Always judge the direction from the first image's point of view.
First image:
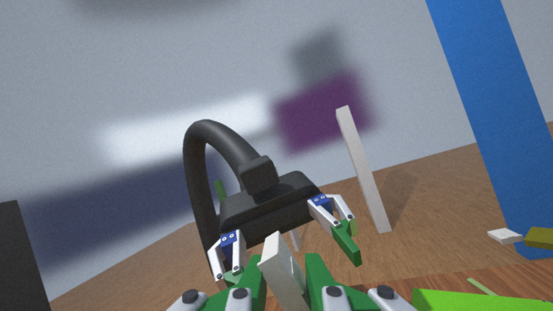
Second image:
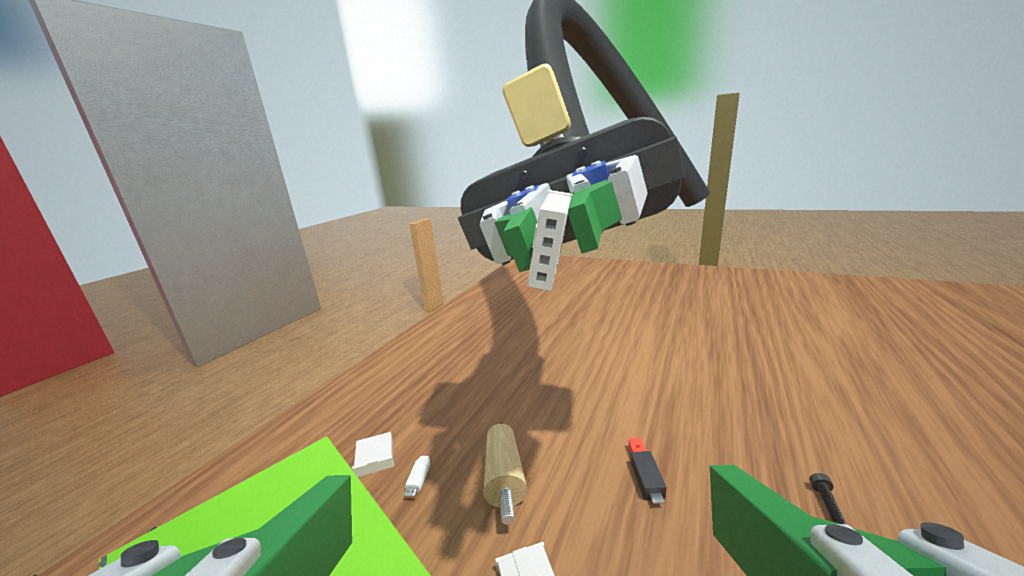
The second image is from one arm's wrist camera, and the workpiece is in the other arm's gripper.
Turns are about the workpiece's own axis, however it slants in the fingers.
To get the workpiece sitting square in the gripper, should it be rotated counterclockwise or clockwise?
Clockwise

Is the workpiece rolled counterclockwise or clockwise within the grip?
Counterclockwise

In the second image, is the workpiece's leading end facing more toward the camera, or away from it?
Toward
